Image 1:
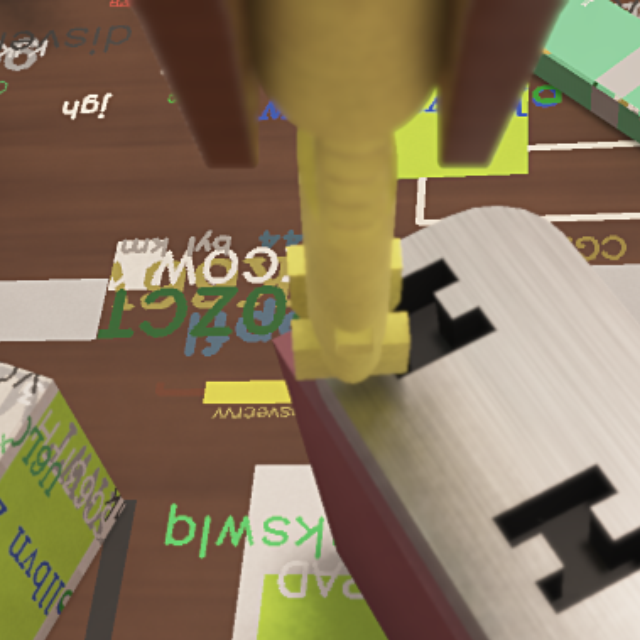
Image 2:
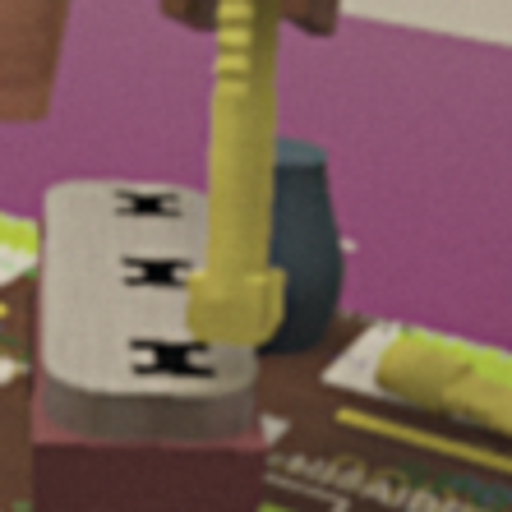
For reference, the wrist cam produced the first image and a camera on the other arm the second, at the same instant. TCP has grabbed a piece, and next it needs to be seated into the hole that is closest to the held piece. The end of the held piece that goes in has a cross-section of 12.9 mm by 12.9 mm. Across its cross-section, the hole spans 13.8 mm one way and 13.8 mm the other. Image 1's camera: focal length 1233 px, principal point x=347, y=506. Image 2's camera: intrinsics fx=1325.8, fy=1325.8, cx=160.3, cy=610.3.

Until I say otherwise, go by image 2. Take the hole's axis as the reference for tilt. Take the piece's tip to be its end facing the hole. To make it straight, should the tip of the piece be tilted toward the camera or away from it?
The tip should be tilted 14° away from the camera.
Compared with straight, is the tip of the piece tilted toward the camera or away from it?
The tip is tilted 14° toward the camera.
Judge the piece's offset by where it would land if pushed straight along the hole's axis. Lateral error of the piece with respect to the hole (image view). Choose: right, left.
Right
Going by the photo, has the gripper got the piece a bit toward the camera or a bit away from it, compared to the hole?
A bit away from the camera, 1.8 mm.
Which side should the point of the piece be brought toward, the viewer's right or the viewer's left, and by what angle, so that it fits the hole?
The viewer's left, 3°
